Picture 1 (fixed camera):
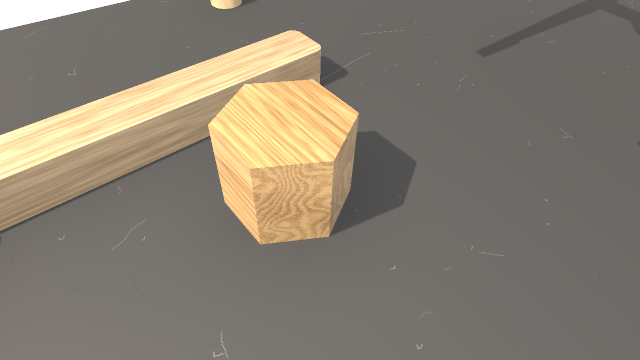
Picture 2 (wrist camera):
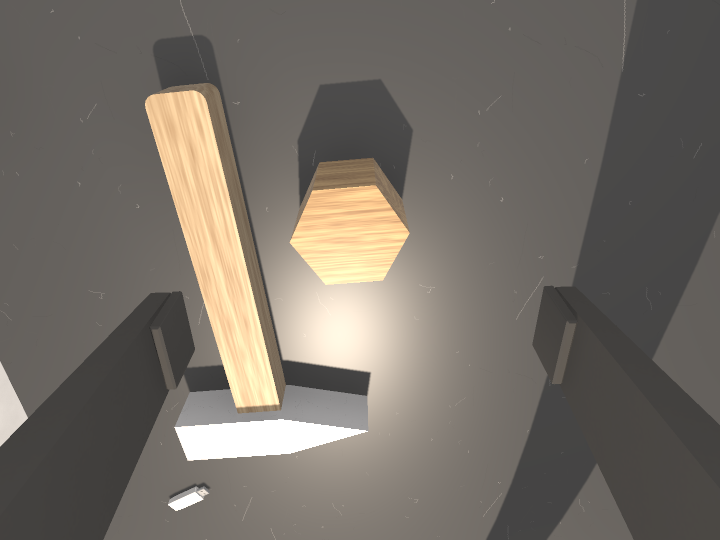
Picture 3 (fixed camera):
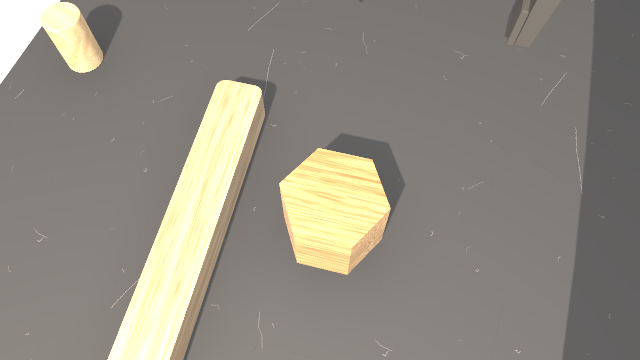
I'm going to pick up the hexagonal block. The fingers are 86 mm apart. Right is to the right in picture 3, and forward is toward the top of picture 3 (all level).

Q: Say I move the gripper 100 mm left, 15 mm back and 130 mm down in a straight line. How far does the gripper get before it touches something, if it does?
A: About 138 mm
